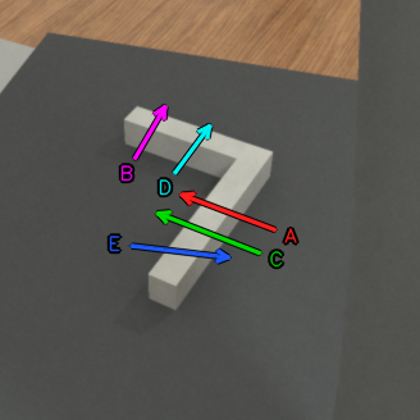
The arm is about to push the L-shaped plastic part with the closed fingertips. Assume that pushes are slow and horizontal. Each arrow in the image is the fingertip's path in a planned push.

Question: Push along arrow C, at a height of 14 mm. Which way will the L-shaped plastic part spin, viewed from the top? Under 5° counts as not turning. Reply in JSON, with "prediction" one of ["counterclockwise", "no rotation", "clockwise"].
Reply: {"prediction": "clockwise"}
